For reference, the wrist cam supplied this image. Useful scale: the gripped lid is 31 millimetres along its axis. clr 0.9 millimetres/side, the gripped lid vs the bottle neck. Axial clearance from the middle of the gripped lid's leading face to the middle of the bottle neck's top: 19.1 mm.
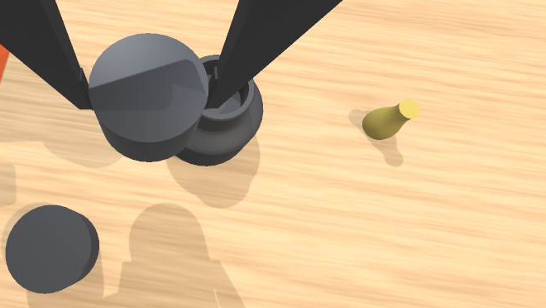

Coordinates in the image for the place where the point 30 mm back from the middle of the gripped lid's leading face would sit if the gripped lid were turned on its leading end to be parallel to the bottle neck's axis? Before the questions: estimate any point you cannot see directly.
(148,86)
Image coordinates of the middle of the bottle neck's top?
(219,86)
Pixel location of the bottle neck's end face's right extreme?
(253,94)
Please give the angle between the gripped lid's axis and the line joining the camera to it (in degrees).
22 degrees
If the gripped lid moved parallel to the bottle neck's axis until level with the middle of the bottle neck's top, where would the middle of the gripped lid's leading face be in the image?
(149,128)
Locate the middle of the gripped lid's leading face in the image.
(149,114)
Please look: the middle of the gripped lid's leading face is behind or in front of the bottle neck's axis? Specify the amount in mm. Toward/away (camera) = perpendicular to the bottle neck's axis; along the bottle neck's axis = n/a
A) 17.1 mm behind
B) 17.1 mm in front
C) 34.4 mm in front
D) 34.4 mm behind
C
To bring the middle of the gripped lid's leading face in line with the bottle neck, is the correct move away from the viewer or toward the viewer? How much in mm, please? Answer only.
away, 34.4 mm
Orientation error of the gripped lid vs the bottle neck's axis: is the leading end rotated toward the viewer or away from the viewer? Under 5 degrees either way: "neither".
neither
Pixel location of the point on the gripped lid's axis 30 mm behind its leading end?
(148,86)
